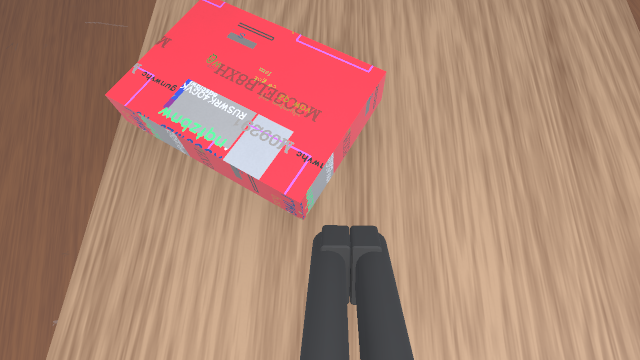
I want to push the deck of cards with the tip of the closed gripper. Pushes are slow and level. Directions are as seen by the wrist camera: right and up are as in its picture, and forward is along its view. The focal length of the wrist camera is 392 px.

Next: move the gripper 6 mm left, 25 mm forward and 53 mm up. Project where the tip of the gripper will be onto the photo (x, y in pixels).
(330, 110)

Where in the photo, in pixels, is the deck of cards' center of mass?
(250, 97)

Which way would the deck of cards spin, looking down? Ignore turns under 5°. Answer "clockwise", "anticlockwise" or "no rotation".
anticlockwise

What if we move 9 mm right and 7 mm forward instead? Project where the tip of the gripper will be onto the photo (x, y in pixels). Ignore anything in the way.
(372, 249)

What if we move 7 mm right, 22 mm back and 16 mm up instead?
(380, 213)
